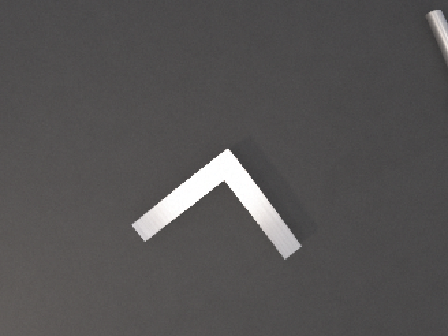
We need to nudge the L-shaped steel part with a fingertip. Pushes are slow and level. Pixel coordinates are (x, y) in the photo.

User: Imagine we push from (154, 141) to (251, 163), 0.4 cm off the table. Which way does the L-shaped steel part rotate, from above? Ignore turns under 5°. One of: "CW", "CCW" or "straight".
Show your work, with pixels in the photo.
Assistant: In the photo, it goes mostly right.
The center of mass is at (221, 203).
The push's line passes above the center of mass.
Pushing right, above the center of mass, turns it clockwise.
Answer: CW
